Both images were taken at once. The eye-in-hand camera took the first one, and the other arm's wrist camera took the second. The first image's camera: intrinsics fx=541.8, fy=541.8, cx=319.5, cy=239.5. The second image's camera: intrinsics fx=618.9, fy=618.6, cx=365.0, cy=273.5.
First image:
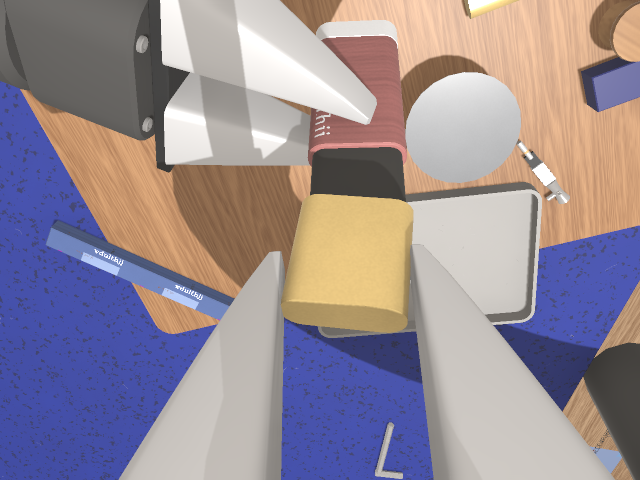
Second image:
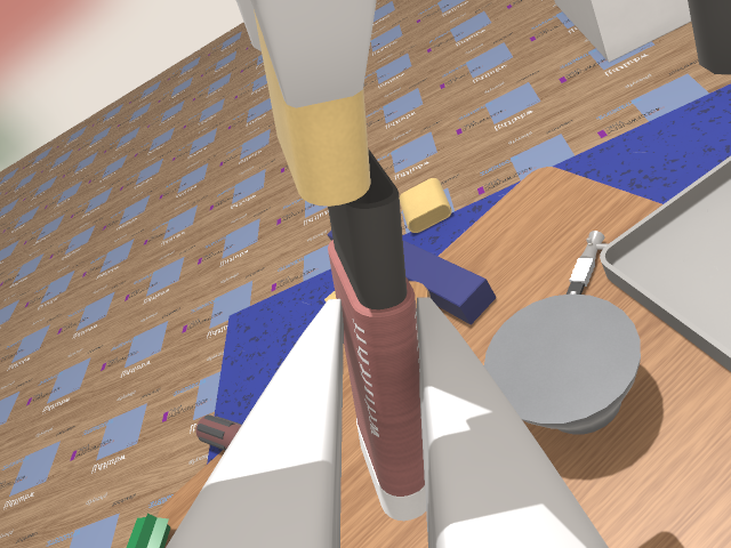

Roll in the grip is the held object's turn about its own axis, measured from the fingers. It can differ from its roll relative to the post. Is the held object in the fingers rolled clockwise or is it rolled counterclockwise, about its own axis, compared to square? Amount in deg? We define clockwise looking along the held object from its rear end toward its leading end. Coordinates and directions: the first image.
0 degrees
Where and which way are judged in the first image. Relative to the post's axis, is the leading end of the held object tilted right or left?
right
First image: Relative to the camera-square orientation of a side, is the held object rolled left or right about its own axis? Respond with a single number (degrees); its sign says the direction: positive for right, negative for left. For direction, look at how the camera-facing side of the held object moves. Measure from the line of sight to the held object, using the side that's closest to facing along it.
-5
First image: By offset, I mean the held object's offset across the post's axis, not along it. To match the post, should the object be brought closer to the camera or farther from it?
Farther
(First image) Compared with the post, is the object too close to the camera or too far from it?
Too close
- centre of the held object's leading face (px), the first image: (357, 210)
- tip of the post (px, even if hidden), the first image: (357, 212)
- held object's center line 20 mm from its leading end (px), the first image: (349, 268)
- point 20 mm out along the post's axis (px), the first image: (357, 268)
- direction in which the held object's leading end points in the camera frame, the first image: [0.14, -0.79, 0.59]
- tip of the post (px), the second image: (356, 171)
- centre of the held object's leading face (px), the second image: (321, 157)
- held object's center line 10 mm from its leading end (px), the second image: (314, 107)
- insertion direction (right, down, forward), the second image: [0.10, 0.80, 0.59]
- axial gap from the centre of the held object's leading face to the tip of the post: 0.44 cm
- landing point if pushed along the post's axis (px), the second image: (324, 178)
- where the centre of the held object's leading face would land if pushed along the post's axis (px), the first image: (357, 198)
